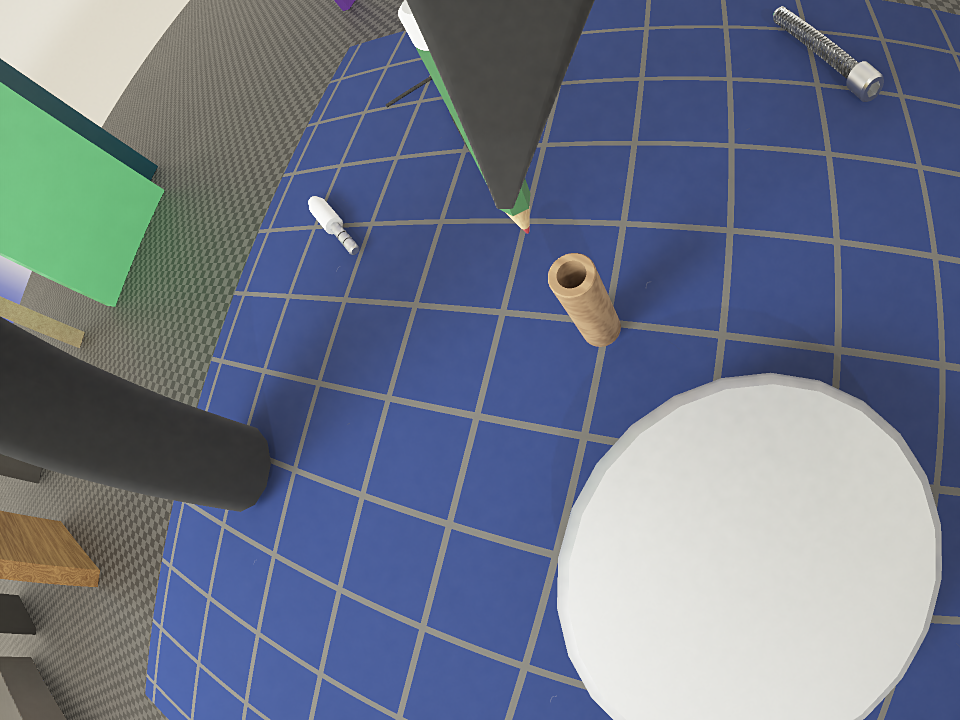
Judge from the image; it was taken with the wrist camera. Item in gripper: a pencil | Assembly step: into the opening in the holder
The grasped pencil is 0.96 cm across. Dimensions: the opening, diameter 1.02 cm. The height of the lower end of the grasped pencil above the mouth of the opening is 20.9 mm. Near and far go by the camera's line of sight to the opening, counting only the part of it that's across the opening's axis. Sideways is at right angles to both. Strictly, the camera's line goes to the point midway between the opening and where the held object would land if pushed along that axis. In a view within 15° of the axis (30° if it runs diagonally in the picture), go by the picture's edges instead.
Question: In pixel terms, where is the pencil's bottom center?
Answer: (527, 232)
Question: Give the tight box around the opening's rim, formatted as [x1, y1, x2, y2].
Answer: [556, 260, 586, 288]
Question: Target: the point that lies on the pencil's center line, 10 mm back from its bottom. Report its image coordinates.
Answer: (521, 216)
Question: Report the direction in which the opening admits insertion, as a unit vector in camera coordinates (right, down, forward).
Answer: [0.41, 0.30, 0.86]
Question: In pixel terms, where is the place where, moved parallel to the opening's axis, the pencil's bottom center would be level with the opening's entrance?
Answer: (548, 263)
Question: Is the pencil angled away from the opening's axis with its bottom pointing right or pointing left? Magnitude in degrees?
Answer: left, 5.5°
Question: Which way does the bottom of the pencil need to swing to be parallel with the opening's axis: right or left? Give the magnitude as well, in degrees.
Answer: right, 5.5°
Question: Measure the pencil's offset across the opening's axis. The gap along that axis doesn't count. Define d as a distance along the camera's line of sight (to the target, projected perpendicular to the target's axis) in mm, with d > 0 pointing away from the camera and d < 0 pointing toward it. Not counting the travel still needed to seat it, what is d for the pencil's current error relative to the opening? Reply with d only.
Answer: 8
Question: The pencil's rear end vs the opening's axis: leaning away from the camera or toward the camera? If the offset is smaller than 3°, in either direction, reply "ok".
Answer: toward
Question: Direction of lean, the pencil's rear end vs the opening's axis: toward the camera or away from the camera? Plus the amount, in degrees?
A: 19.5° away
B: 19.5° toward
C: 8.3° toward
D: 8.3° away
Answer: C
